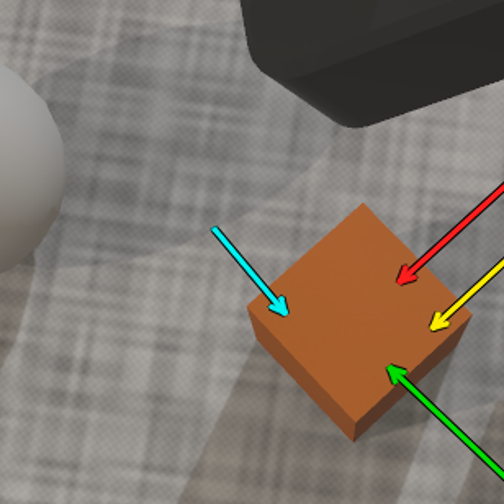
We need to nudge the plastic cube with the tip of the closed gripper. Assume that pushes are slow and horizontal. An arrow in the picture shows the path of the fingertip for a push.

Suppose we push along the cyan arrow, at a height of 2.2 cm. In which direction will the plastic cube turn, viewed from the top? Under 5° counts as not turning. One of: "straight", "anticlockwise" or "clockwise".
anticlockwise
